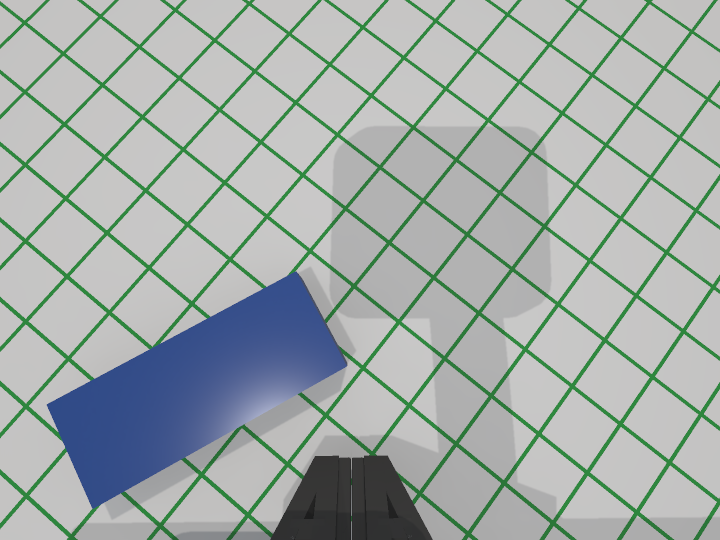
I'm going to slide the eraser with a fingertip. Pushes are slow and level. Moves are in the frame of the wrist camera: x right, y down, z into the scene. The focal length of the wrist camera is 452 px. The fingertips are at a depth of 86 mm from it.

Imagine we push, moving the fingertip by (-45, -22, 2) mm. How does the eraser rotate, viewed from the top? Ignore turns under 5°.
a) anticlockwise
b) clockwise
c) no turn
b
